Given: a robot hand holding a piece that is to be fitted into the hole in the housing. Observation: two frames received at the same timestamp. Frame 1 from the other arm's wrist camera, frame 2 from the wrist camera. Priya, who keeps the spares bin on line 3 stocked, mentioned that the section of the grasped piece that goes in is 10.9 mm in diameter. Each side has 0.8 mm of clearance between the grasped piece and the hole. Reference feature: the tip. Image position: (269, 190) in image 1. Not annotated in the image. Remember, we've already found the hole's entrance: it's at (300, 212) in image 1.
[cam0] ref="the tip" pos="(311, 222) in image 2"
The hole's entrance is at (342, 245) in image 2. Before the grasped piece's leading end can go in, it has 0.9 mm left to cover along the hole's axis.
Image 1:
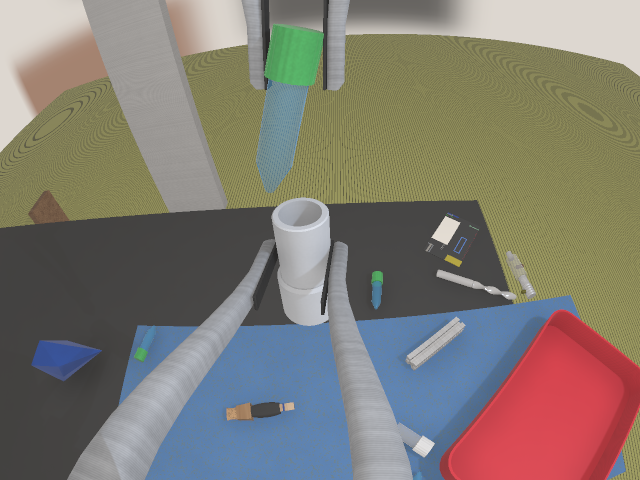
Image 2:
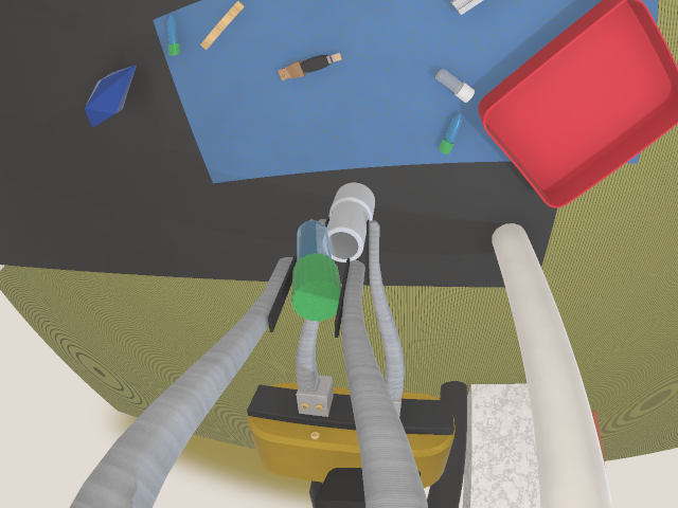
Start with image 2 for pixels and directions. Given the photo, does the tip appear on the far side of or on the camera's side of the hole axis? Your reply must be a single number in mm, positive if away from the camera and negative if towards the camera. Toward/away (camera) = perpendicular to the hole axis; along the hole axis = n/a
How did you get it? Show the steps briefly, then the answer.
Image 2: tip at (311, 222), hole at (342, 245)
Image 1: tip at (269, 190), hole at (300, 212)
Let g be the gap along the axis, d the offset away from image 2's camera, and s the offset to the right in image 2
s ≈ -14.2 mm
In image 2 it looks -5.2 mm out along the axis: 0.55 g + 0.83 d + 0.07 s = -5.2
In image 1 it looks 7.9 mm out along the axis: 0.81 g - 0.48 d - 0.32 s = 7.9
Solving: g = 0.8 mm, d = -5.6 mm
Answer: -5.6
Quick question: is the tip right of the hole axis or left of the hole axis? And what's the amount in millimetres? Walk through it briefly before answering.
Tip at (311, 222), hole at (342, 245)
Gap along the axis ≈ 0.9 mm
Pushed straight in, it lands at (312, 221)
Its miss has a component of 36.6 px left
Scale that way ≈ 2.59 px/mm
Offset = 36.6 / 2.59 = 14.1 mm
Answer: Left, 14.1 mm
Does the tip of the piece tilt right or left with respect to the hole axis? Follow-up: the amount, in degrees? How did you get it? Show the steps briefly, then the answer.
Tip at (311, 222)
30 mm back along its center line: (314, 263)
If it were straight, that would be at (290, 269)
The difference has a component of 20.8 px right
At about 3.21 px/mm, that's 20.8 / 3.21 = 6.5 mm
Its rear end leans asin(6.5 / 30) = 13° that way, so its tip points left
Answer: Left, 13°
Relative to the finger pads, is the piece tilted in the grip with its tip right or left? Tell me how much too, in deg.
Left, 12°
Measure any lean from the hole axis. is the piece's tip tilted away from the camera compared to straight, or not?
yes
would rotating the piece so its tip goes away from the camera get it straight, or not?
no
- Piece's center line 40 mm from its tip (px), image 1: (292, 63)
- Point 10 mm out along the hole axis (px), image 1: (296, 182)
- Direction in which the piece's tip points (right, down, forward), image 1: [-0.21, 0.77, 0.60]
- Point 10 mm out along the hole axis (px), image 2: (338, 260)
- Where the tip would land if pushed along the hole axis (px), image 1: (270, 193)
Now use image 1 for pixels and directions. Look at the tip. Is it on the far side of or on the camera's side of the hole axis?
Far side
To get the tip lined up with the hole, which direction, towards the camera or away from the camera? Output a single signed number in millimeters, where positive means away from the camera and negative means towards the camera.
-12.9
